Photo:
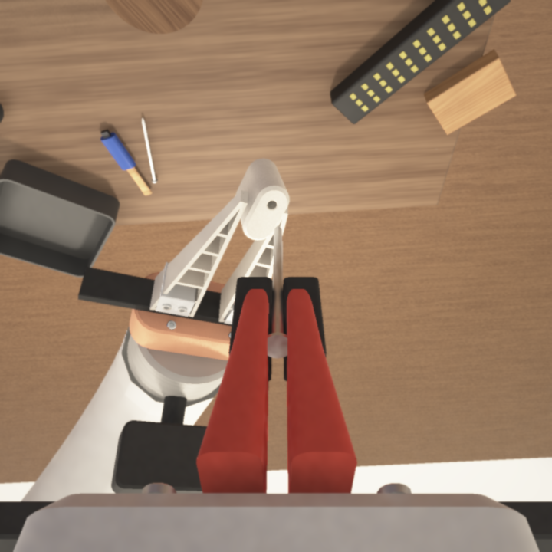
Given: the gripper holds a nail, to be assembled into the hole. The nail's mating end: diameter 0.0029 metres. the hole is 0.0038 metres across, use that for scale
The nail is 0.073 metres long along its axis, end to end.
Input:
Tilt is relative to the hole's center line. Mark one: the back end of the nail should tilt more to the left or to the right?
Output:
right

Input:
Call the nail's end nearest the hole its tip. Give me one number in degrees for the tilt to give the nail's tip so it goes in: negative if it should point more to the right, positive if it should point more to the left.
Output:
+7.3°

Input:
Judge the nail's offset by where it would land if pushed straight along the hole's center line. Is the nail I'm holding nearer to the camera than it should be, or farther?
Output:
It's farther than it should be.

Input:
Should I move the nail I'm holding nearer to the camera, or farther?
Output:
I should move it nearer.

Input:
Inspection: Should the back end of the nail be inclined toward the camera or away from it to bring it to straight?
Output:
The back end should be inclined 12.7° away from the camera.

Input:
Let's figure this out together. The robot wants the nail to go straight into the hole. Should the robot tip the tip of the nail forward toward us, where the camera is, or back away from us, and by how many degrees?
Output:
Forward toward us, 12.7 degrees.
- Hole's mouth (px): (272, 205)
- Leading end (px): (278, 226)
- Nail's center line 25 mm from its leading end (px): (277, 255)
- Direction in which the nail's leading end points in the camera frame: [0.00, -0.46, 0.89]
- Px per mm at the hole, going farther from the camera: 2.3
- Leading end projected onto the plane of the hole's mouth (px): (272, 210)
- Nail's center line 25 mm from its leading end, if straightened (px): (292, 265)
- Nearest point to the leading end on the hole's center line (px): (277, 220)
